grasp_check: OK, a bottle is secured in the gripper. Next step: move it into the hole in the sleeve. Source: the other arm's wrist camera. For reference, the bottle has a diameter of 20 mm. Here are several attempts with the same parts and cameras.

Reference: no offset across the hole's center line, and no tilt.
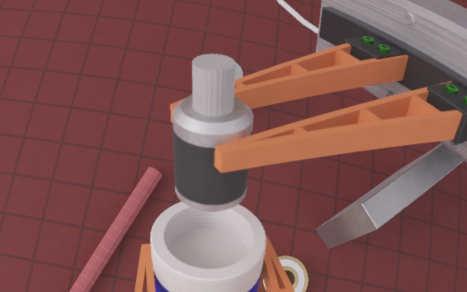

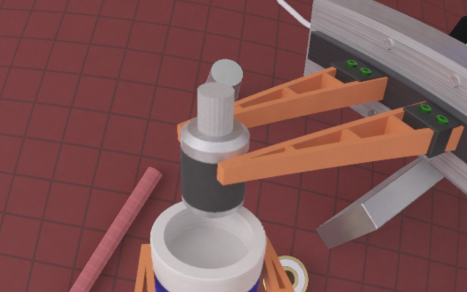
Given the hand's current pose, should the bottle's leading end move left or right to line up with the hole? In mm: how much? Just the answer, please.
Left, 1 mm

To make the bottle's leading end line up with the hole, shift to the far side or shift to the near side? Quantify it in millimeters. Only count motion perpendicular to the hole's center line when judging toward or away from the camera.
Near side, 12 mm

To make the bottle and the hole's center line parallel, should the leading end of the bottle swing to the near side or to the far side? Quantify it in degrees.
Far side, 1°

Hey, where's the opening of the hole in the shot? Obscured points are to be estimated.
(208, 234)

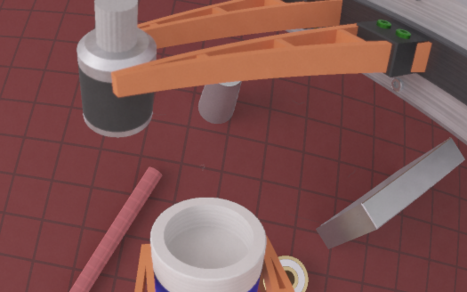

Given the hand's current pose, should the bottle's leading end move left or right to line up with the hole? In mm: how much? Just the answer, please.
Right, 25 mm

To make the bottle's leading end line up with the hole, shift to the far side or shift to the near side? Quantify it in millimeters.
Near side, 19 mm

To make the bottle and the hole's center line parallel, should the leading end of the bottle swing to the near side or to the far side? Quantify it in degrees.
Near side, 15°

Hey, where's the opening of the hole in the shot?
(208, 234)

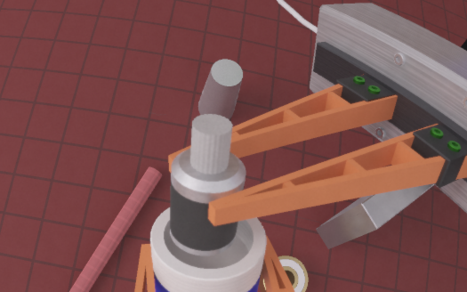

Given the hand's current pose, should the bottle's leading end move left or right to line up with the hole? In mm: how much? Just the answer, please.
Right, 2 mm

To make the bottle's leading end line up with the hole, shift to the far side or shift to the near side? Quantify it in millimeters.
Far side, 1 mm

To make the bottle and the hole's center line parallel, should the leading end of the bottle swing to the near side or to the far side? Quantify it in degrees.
Near side, 1°

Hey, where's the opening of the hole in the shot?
(208, 234)

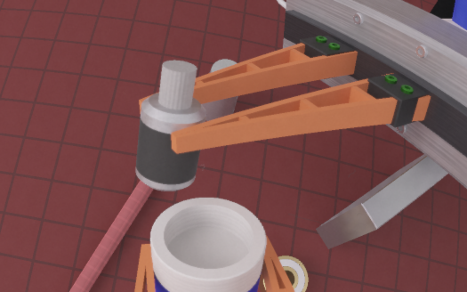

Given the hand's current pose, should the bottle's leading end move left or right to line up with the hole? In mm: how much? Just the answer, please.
Right, 14 mm

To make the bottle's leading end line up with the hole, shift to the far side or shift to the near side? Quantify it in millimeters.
Near side, 22 mm

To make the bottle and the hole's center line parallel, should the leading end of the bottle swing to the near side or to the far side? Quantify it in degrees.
Far side, 4°

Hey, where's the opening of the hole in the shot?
(208, 234)

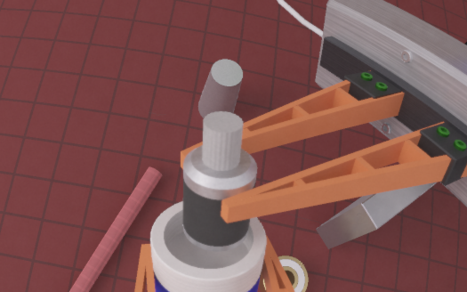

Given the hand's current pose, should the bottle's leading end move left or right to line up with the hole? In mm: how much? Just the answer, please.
Left, 2 mm

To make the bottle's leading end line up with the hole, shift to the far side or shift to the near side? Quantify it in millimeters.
Near side, 1 mm

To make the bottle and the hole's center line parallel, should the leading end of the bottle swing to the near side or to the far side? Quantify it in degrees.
Near side, 2°

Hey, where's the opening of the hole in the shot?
(208, 234)

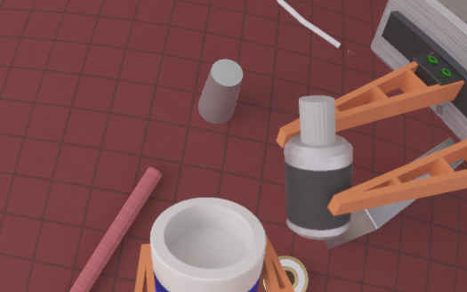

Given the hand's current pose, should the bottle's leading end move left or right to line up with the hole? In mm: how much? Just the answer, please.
Left, 33 mm

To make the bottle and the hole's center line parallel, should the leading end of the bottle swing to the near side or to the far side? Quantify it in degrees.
Far side, 16°

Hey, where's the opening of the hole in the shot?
(208, 234)

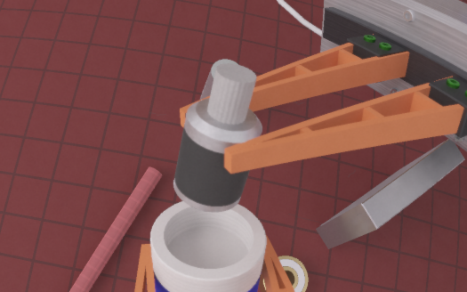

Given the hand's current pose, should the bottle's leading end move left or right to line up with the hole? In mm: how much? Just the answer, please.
Right, 1 mm

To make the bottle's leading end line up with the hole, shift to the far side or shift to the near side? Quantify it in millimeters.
Near side, 4 mm

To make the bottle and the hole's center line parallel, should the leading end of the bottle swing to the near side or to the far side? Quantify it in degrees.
Near side, 1°

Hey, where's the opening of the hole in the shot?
(208, 234)
